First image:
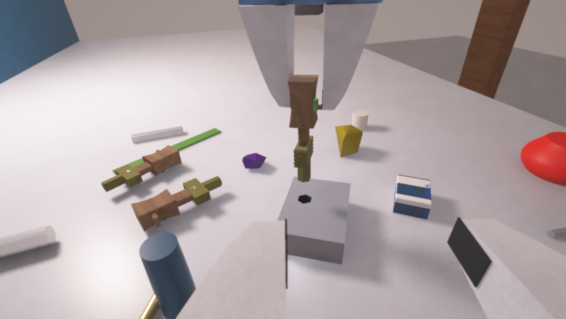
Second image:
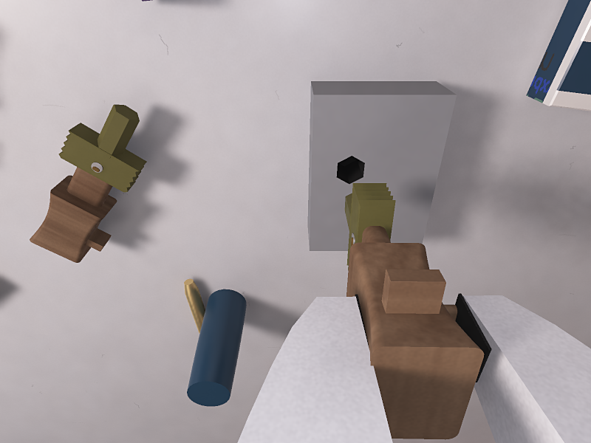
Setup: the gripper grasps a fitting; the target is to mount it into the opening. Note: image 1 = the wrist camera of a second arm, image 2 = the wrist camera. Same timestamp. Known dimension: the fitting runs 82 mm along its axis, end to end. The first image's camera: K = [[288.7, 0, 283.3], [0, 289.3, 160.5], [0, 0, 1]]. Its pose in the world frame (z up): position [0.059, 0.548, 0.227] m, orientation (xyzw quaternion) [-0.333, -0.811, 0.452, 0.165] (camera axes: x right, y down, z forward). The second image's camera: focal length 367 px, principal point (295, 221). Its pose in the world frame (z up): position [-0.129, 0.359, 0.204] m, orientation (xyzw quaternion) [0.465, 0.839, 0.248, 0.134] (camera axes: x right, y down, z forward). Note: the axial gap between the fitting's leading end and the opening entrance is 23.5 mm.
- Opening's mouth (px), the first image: (304, 199)
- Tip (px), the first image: (304, 179)
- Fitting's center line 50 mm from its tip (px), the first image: (303, 121)
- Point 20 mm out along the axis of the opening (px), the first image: (304, 180)
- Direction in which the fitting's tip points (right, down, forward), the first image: [0.04, 0.89, 0.46]
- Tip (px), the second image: (358, 202)
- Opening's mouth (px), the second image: (350, 170)
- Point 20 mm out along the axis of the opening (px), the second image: (357, 192)
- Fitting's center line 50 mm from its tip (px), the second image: (383, 284)
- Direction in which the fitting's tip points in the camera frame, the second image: [0.02, -0.47, 0.88]
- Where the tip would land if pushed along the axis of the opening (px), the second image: (349, 175)
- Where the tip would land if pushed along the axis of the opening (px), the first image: (304, 200)
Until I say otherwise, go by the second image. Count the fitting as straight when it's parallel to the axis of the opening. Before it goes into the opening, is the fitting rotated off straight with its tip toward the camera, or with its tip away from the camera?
It's rotated with its tip away from the camera.
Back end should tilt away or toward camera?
away
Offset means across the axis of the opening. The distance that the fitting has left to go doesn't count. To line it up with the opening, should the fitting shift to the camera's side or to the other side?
the camera's side
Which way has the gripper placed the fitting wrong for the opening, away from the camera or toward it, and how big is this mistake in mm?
Away from the camera, 2 mm.
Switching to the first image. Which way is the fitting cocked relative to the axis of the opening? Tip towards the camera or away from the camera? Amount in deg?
Towards, 5°
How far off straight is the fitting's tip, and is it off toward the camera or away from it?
5°, toward the camera
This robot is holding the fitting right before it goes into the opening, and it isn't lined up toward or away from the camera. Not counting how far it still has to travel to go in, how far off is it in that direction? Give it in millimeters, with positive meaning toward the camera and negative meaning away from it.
+2 mm
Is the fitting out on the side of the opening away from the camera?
No
